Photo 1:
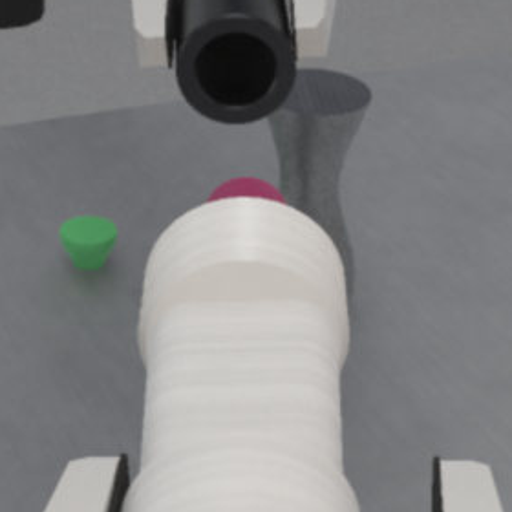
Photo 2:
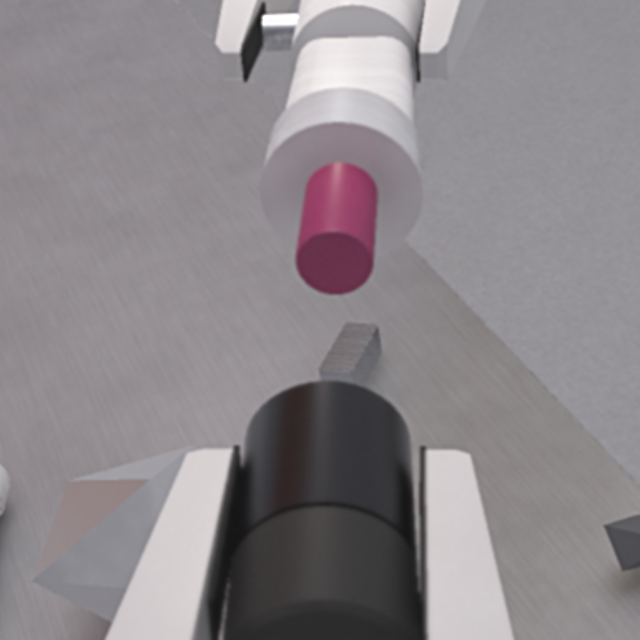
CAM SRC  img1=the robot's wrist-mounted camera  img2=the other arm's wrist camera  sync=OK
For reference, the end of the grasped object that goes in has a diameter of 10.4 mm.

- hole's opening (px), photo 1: x=236, y=71
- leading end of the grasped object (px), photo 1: x=246, y=212
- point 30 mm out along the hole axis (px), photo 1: x=243, y=167
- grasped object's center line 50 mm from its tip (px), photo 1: x=242, y=455
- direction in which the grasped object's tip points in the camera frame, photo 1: [-0.05, -0.52, 0.85]
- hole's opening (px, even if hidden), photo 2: x=328, y=445
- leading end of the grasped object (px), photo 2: x=334, y=263
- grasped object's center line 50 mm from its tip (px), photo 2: x=352, y=94
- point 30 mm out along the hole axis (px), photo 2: x=332, y=292
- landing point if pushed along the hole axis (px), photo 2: x=329, y=456
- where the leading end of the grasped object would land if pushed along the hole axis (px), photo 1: x=236, y=80
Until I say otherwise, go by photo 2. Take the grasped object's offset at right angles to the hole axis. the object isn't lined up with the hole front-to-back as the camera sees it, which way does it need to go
forward, toward the camera
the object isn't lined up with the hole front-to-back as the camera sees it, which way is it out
back, away from the camera
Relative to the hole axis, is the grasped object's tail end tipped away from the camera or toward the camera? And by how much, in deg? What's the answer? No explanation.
toward, 2°
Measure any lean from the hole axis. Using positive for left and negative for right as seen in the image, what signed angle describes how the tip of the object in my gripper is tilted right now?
2°
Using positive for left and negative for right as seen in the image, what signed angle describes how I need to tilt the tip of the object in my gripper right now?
-2°
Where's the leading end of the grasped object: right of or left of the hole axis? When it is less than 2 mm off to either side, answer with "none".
none
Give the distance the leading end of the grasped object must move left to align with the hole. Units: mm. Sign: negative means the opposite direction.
0
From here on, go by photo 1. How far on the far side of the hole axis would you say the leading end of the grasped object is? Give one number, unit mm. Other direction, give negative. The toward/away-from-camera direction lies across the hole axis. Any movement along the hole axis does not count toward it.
1
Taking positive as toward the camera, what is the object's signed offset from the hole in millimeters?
-1 mm
